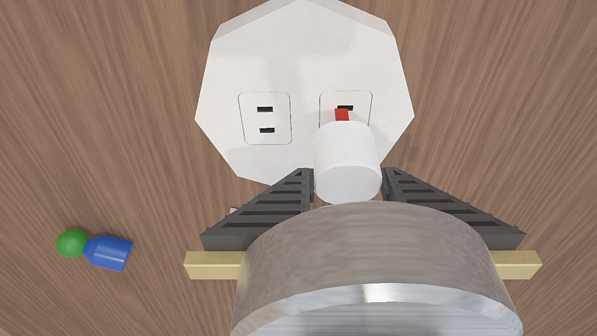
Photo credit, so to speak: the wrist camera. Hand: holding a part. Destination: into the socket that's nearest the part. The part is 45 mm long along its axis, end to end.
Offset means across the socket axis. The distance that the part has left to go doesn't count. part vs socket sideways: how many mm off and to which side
2 mm, left
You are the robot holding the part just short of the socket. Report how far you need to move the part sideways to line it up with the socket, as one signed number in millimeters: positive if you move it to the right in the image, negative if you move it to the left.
+2 mm
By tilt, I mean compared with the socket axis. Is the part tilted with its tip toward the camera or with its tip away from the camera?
It's tilted 5° with its tip toward the camera.
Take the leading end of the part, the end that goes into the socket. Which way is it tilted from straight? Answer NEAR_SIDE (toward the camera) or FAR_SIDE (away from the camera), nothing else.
NEAR_SIDE
